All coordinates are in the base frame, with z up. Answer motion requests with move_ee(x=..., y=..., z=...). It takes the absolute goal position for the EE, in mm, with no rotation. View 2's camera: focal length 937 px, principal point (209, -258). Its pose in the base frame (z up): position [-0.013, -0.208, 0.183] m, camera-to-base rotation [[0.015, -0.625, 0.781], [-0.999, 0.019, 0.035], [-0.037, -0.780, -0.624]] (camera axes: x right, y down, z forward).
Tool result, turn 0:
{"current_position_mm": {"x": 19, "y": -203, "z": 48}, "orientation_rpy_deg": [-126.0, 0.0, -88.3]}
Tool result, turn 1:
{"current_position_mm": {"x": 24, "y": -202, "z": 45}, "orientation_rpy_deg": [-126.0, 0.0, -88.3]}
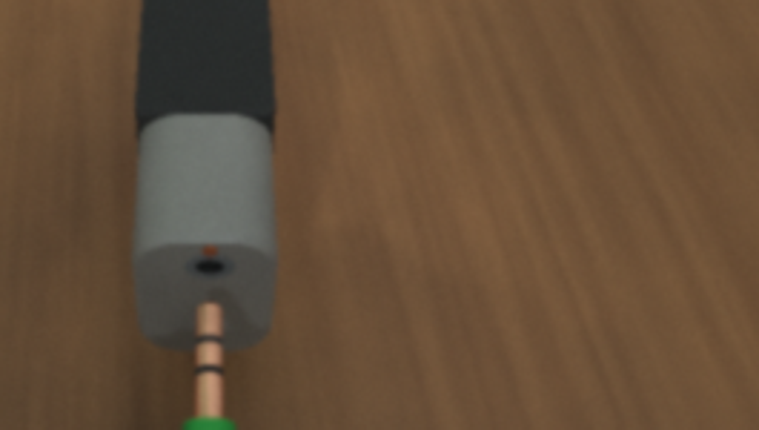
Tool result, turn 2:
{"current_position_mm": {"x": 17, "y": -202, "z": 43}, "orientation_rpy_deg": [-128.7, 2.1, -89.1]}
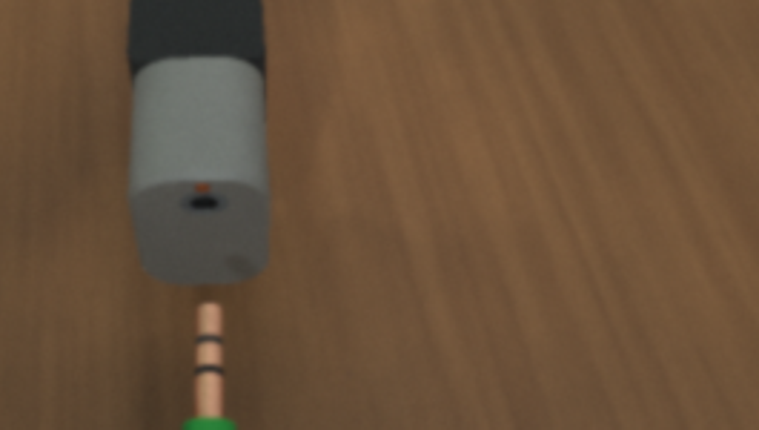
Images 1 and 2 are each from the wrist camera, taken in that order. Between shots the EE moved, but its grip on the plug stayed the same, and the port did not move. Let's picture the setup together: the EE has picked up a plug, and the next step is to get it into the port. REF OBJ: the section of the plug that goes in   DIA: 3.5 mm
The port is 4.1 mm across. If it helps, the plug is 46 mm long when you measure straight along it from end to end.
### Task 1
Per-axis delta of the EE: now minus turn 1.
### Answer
{"x": -7, "y": 0, "z": -2}

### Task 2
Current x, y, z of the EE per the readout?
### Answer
{"x": 17, "y": -202, "z": 43}
